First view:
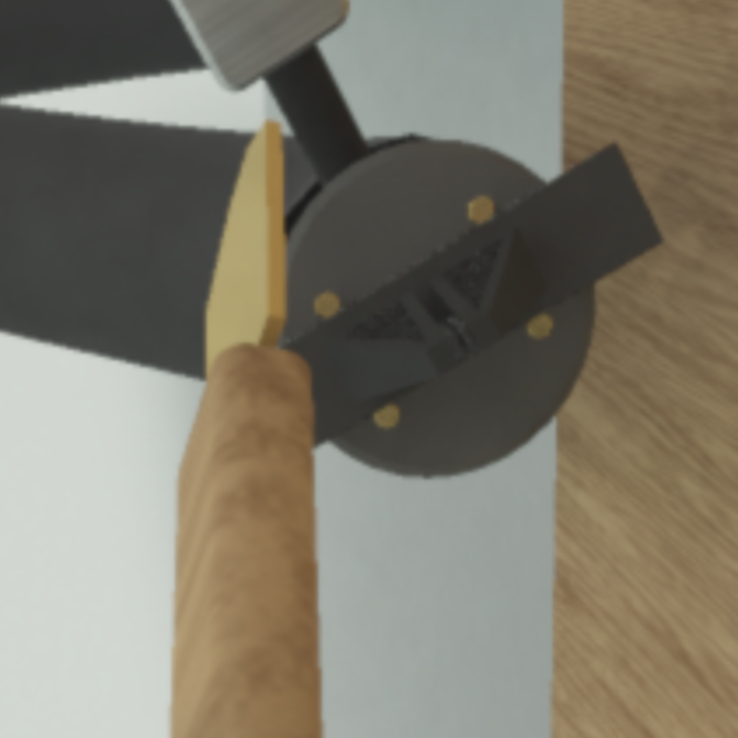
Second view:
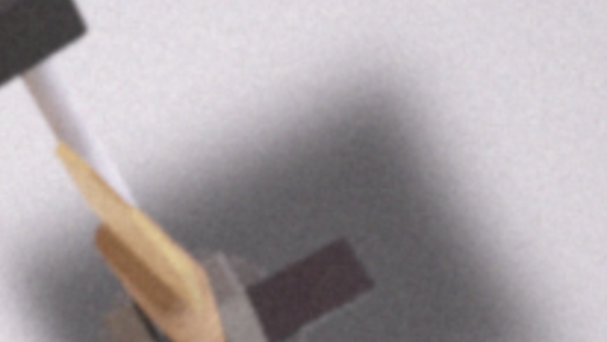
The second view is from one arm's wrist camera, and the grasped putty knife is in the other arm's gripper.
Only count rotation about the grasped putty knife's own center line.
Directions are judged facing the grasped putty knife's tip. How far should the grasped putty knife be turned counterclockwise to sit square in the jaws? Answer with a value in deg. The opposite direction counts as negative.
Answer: -15
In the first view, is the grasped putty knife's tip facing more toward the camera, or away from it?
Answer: Away
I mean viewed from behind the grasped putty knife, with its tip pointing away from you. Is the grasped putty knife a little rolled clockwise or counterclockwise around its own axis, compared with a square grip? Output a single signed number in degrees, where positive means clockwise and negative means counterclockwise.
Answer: +15
